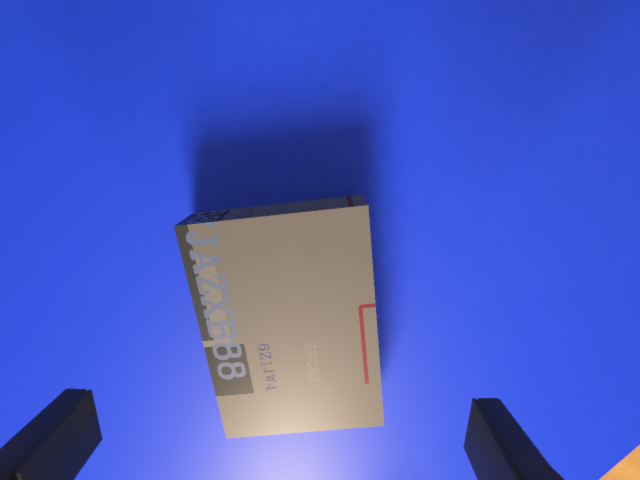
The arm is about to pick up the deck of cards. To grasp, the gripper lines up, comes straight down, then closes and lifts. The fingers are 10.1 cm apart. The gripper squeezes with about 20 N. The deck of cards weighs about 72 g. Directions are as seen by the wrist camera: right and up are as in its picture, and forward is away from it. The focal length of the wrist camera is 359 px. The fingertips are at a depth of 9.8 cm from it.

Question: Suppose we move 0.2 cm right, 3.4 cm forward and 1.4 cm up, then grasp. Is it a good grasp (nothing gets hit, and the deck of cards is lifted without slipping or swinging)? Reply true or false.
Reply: true
